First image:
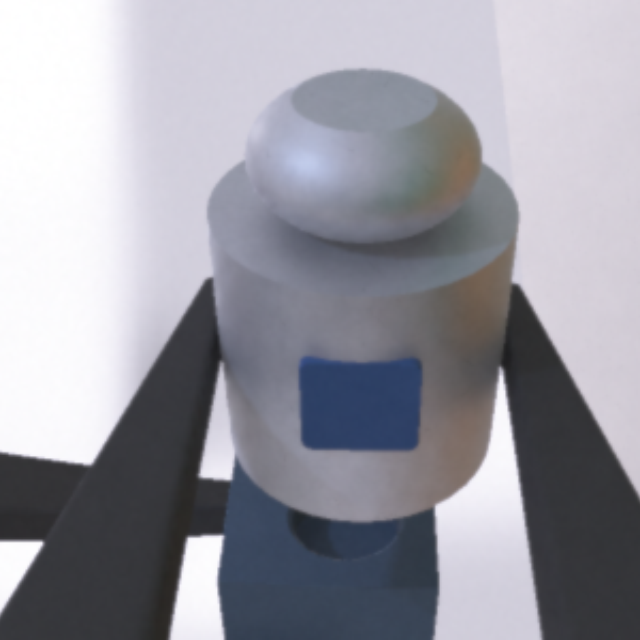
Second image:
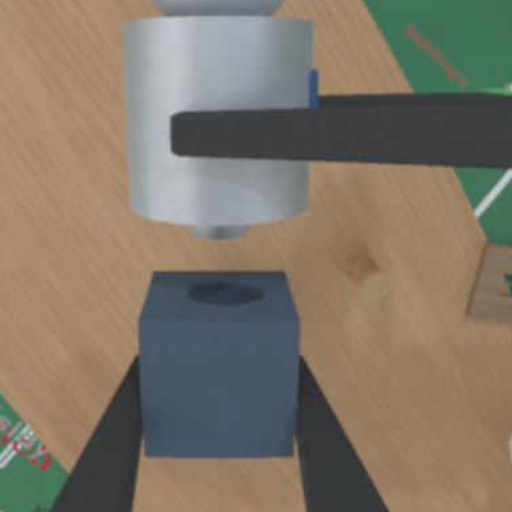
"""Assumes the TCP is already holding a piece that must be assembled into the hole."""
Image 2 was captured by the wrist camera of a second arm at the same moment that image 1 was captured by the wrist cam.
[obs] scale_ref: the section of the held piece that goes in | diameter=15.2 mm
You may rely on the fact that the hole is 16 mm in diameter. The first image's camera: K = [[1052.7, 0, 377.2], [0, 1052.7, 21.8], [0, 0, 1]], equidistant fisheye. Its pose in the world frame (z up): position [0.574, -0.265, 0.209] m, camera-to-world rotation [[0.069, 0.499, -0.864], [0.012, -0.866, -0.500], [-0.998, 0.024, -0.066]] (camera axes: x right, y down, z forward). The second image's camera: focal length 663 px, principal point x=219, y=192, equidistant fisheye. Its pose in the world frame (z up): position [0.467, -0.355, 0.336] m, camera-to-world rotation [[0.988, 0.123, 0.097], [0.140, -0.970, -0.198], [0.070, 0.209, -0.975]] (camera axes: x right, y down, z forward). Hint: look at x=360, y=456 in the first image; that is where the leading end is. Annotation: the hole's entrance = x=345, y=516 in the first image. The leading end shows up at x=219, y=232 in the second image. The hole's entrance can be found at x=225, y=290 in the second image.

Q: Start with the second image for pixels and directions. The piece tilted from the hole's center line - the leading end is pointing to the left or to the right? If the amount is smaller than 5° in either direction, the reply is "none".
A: none
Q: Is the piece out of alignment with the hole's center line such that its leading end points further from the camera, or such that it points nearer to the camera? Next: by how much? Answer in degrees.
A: 0°
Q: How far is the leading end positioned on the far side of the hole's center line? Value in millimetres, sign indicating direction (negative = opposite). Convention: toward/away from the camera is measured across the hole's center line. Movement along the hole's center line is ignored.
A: +2
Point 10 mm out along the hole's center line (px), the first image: x=346, y=471
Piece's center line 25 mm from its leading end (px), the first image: x=362, y=321
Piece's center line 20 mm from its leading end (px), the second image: x=218, y=136
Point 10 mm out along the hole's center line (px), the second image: x=225, y=244
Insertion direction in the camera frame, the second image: [0.00, 0.98, 0.19]
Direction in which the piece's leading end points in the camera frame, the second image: [0.01, 0.98, 0.20]
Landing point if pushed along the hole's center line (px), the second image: x=219, y=287
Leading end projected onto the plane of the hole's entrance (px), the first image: x=359, y=510
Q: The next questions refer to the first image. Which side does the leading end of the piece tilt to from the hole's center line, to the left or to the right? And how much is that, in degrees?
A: 0°
